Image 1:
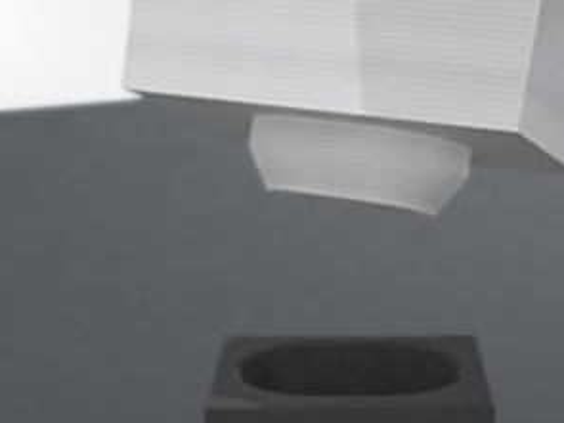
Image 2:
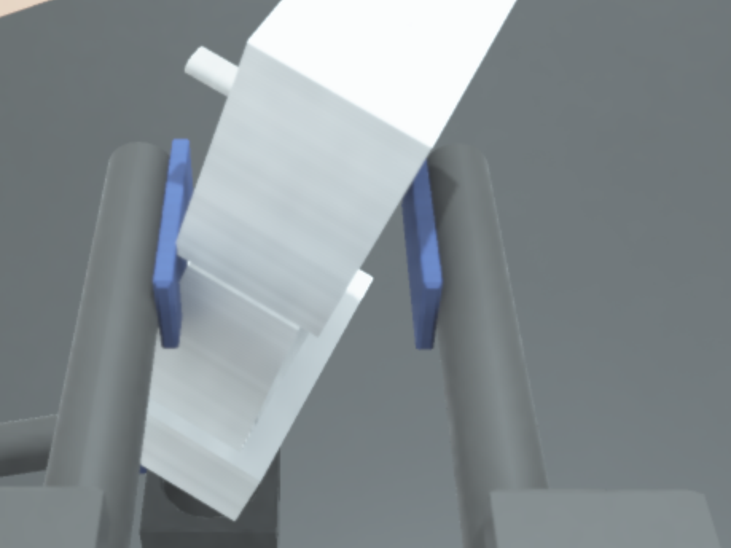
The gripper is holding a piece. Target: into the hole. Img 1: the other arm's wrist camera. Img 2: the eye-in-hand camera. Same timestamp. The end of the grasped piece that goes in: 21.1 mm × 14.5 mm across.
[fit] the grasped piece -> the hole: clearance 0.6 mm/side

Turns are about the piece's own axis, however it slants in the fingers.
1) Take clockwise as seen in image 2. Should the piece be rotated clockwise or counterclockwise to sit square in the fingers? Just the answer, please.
counterclockwise
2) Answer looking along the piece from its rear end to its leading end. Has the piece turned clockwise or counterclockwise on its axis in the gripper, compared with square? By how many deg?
clockwise, 26 degrees
